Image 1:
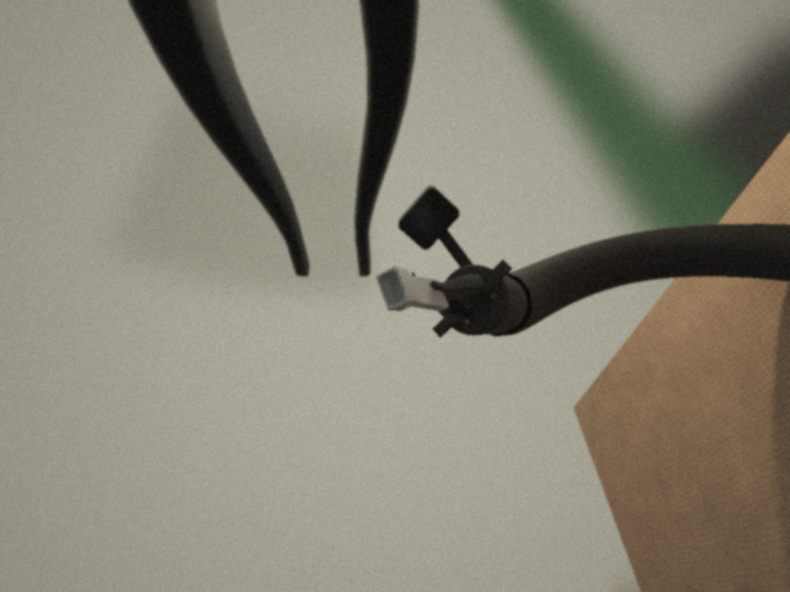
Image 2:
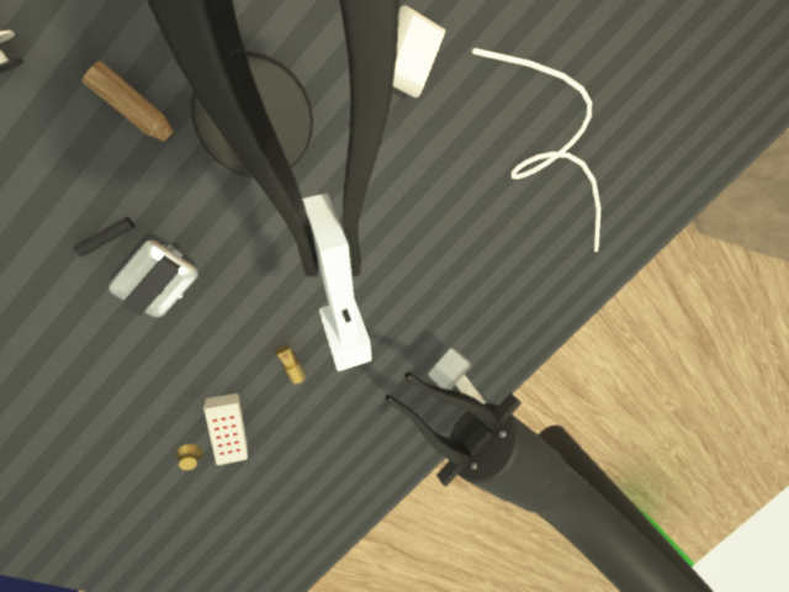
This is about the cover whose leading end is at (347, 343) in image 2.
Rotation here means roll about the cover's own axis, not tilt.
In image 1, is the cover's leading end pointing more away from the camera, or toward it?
toward

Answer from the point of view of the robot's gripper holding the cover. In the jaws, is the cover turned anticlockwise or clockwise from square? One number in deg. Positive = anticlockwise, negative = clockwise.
20

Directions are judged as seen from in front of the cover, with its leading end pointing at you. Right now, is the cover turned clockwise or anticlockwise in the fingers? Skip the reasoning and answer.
clockwise
